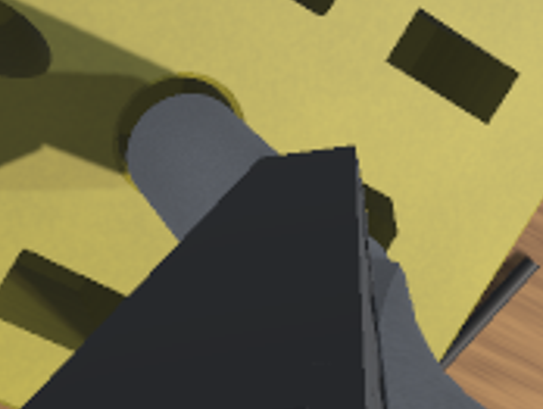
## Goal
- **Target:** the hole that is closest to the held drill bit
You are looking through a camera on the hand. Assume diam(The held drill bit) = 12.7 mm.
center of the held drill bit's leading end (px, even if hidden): [183, 148]
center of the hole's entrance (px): [180, 138]
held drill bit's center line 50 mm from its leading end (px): [368, 348]
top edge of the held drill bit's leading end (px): [181, 102]
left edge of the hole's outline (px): [119, 145]
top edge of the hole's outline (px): [177, 79]
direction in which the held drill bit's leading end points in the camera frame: [-0.39, -0.29, 0.87]
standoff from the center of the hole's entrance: 5.7 mm
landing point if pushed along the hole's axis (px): [169, 132]
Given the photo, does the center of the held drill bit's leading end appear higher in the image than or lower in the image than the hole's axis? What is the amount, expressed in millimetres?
higher, 0.9 mm
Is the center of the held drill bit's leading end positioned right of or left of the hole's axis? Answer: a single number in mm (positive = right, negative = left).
-1.2
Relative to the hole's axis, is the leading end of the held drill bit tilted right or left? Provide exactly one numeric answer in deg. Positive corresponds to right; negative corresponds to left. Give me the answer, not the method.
-0.9
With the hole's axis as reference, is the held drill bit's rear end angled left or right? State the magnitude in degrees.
right, 0.9°
